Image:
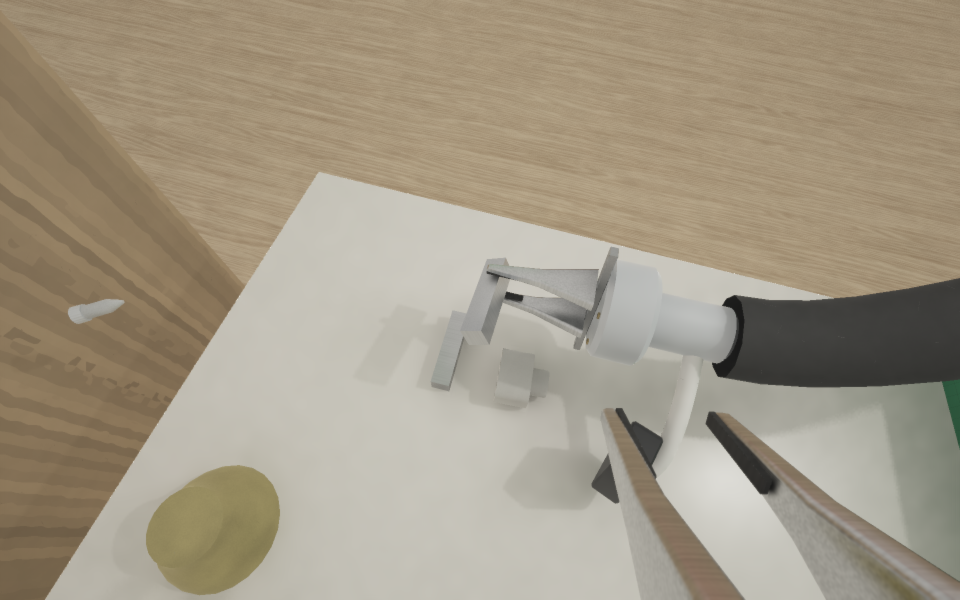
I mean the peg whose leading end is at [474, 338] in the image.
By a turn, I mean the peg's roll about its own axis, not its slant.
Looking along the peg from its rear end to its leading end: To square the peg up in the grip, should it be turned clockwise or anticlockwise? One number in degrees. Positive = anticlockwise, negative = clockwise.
24
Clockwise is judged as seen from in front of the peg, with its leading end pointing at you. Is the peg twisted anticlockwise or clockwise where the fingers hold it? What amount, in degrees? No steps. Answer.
Anticlockwise, 24°
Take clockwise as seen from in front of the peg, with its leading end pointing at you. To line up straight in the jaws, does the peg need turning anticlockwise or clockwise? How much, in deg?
Clockwise, 24°
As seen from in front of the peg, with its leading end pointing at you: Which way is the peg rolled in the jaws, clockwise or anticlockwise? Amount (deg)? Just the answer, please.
Anticlockwise, 24°
